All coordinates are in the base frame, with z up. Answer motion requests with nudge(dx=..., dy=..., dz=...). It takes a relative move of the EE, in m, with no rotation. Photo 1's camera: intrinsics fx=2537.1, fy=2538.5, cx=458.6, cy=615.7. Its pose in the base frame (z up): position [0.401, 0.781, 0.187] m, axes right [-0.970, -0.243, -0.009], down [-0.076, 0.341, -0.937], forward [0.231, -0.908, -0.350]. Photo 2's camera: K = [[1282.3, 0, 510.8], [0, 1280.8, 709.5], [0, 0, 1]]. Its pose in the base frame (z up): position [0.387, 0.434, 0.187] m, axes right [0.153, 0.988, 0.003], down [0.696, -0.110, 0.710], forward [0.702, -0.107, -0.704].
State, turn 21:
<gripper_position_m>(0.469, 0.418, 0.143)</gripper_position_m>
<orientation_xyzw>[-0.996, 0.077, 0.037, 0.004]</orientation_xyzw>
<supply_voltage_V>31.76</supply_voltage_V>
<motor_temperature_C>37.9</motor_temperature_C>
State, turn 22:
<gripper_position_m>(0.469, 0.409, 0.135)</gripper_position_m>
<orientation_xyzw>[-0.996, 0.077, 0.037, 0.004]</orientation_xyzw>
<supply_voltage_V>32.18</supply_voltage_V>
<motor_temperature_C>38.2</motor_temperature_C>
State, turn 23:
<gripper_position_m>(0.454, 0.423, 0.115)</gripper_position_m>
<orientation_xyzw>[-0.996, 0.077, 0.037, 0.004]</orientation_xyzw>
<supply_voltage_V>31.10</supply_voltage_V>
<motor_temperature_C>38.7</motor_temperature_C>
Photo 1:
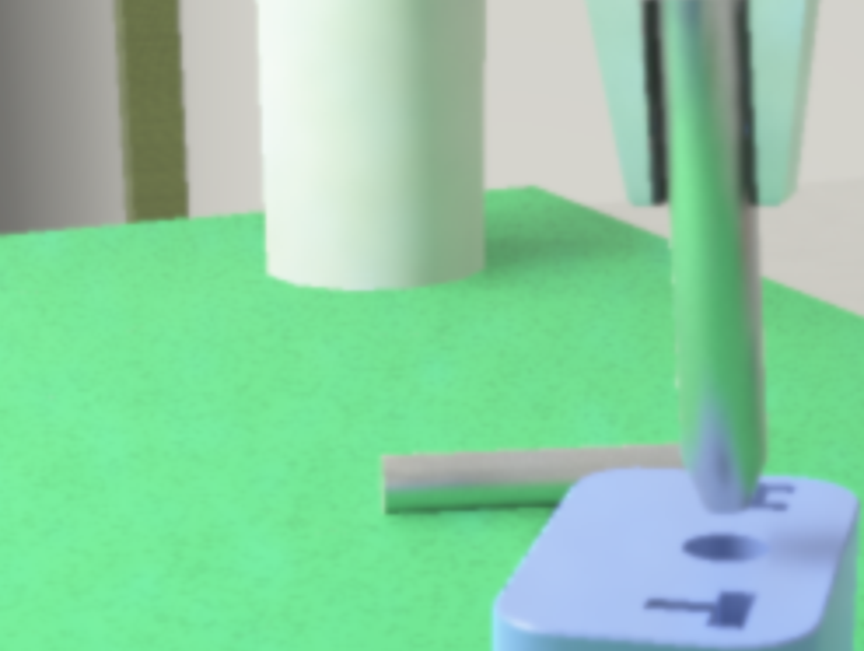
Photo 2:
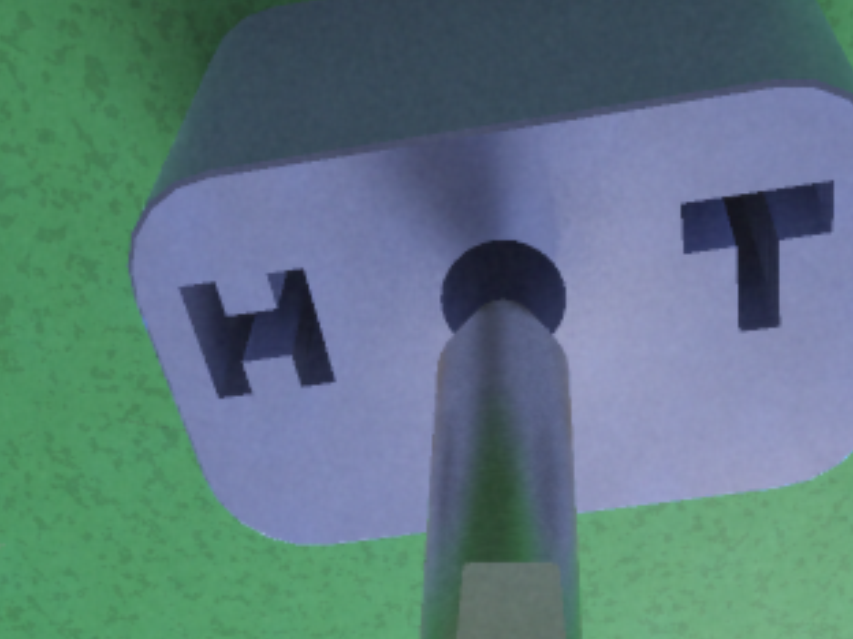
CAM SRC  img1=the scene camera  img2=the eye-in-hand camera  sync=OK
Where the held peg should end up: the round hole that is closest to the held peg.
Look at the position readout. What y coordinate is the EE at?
0.423
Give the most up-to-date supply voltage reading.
31.10 V
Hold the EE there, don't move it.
nudge(dx=0.000, dy=0.000, dz=0.000)
